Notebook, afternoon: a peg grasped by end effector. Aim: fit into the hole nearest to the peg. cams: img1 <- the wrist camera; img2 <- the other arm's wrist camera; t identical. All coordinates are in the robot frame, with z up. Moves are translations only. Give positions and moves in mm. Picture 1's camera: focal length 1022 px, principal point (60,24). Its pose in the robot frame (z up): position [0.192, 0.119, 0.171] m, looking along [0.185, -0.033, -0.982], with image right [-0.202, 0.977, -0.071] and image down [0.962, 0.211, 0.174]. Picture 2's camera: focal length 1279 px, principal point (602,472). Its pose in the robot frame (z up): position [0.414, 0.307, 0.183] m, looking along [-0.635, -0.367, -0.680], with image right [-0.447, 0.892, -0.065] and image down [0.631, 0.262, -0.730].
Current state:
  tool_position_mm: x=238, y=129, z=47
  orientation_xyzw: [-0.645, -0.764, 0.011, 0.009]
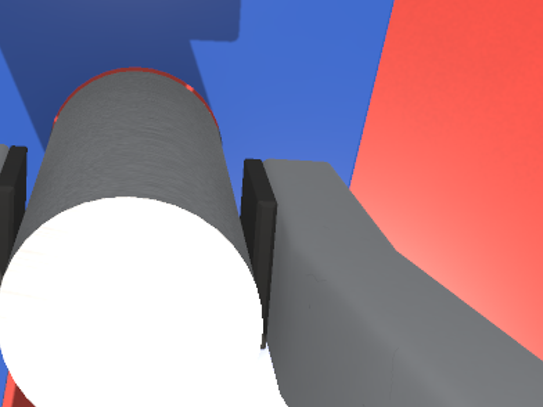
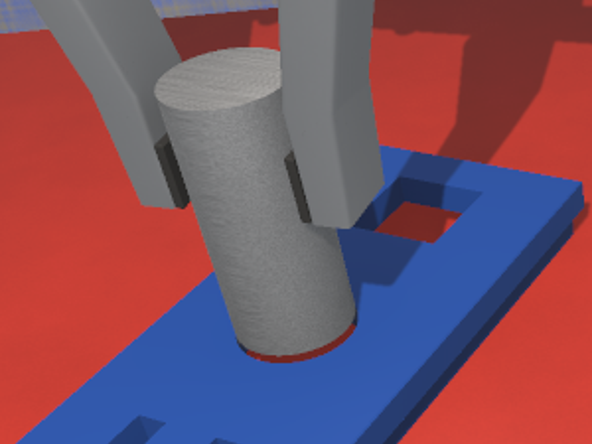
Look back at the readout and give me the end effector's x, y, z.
x=238, y=129, z=47

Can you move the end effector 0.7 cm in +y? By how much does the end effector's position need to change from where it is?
x=0, y=7, z=0

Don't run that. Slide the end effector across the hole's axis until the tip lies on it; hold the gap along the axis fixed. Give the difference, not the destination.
x=0, y=0, z=0
